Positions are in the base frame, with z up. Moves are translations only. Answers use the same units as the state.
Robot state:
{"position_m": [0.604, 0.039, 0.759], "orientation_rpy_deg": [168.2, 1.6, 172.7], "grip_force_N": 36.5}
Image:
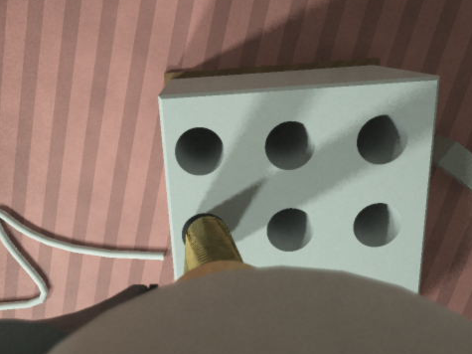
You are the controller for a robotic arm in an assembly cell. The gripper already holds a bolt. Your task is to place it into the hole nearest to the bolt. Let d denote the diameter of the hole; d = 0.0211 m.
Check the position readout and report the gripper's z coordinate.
0.759 m

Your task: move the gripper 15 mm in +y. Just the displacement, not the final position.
[0.000, 0.015, 0.000]
